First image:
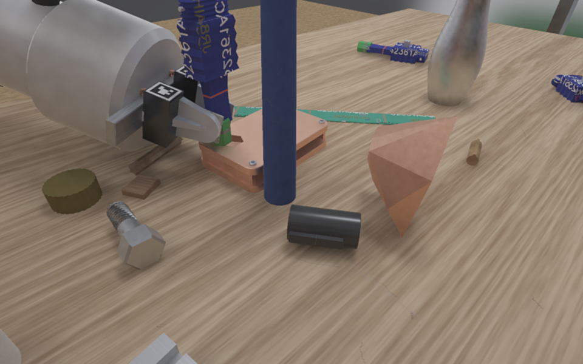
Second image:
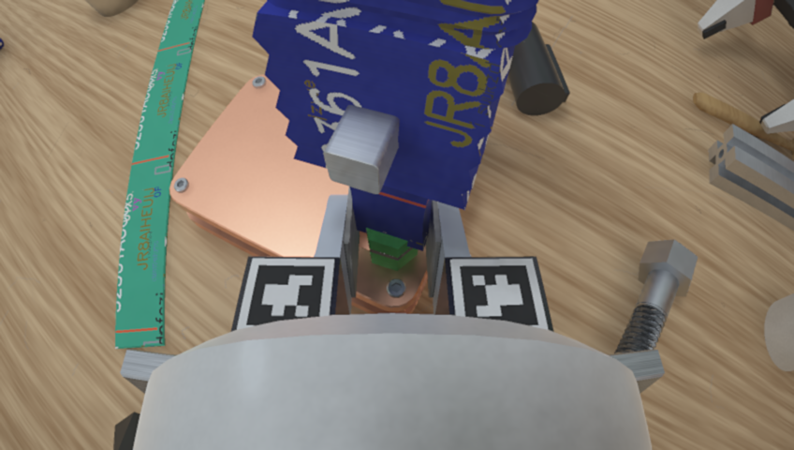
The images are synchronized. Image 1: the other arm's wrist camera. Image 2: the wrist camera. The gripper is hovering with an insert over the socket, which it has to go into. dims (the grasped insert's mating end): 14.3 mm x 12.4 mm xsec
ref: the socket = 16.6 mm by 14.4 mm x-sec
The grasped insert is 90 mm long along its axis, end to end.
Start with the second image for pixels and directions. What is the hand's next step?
Roll the insert 6° clockwise, as seen from its upper end. Move the insert 3.4 mm left and 6.2 mm away from the camera. Then push it straight in.
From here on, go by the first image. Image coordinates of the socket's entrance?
(231, 140)
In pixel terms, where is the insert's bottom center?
(221, 141)
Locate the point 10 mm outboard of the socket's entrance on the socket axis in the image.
(230, 127)
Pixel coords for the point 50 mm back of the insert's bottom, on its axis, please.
(212, 69)
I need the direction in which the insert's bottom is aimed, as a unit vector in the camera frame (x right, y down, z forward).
[-0.01, 0.79, 0.61]
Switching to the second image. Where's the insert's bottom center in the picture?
(392, 247)
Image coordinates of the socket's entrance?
(379, 227)
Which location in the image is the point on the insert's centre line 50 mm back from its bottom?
(392, 138)
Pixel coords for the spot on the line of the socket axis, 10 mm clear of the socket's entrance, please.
(377, 211)
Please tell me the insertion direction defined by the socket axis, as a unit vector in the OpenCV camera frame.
[-0.01, 0.41, 0.91]
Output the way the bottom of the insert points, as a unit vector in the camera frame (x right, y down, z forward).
[-0.01, 0.41, 0.91]
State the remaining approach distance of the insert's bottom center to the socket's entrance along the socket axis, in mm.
0.2 mm
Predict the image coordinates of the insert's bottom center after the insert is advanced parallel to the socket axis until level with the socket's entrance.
(392, 247)
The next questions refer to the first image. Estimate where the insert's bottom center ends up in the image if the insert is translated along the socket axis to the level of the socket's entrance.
(221, 141)
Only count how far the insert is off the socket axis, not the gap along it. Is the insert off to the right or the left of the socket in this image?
The left
